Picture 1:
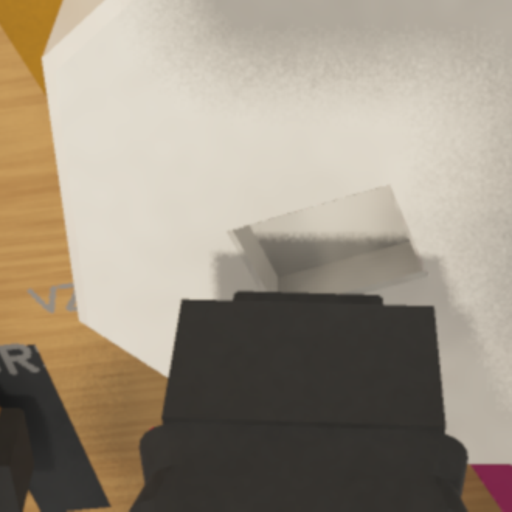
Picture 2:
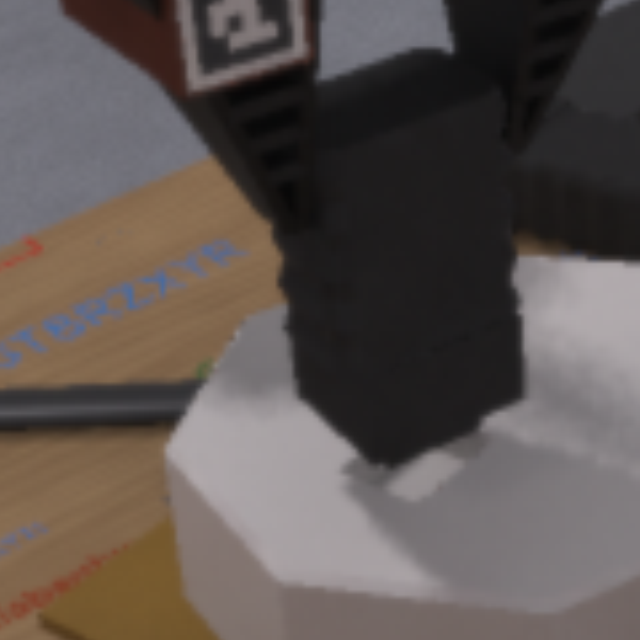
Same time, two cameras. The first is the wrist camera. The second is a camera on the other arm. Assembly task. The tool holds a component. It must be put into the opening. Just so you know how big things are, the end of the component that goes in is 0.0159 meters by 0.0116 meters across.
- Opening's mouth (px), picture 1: (329, 254)
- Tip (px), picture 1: (307, 327)
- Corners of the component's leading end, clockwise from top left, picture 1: (237, 290), (379, 294), (374, 362), (241, 358)
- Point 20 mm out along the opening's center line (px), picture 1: (335, 396)
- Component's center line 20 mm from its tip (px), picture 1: (302, 489)
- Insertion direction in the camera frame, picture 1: [0.00, -0.59, 0.81]
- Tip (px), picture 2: (414, 431)
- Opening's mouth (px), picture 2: (416, 454)
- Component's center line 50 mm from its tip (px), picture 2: (381, 121)
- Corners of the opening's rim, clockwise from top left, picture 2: (341, 470), (415, 411), (490, 438), (417, 501)
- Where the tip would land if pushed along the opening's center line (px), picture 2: (416, 473)
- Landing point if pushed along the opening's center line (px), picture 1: (307, 279)
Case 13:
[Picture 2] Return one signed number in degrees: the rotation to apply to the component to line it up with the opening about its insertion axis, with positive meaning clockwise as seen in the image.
-21.0
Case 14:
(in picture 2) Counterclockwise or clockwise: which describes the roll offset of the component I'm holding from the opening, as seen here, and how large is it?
Clockwise, 21.0°.
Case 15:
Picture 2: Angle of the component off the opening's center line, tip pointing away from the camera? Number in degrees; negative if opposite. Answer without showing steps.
2.0
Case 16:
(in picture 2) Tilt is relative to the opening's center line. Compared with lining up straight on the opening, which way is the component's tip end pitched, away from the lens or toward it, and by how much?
Away from the lens, 2.0°
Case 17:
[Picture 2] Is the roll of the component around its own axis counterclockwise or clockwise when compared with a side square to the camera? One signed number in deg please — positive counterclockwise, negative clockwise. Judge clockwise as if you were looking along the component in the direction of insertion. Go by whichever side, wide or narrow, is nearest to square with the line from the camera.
29.1
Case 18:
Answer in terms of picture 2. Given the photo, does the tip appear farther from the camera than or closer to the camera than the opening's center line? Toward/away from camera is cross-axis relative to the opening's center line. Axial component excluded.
Closer
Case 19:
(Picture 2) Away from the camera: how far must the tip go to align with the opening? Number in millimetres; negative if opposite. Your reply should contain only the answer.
4.7
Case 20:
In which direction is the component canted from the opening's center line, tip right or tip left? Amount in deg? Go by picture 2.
Right, 1.4°
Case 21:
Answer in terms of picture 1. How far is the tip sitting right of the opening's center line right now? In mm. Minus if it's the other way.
-2.6
